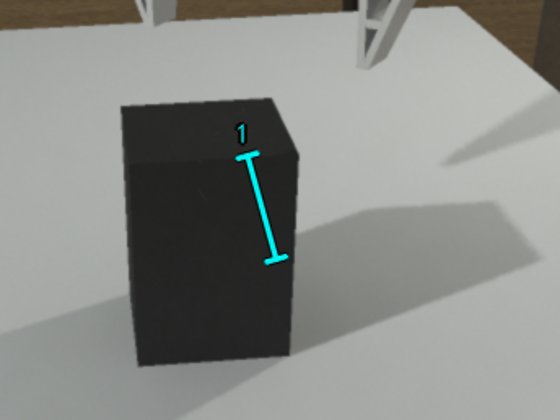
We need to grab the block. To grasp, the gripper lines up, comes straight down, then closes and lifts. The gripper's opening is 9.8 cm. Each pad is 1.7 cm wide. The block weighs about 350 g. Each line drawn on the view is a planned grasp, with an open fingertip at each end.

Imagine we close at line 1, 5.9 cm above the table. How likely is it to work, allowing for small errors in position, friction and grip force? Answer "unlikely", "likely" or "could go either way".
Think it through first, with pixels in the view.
Open fingertips: [247, 155] and [276, 259]
Way in: clear.
The fingers overlap it by 3.6 cm from their tips.
Width at the pads: 6.1 cm
Once gripped, the pads press on it head-on.
Weight: about 350 g
Center of mass: [205, 231], 2.7 cm horizontally from the middle of where it's gripped
The pads can hold that.
Answer: likely
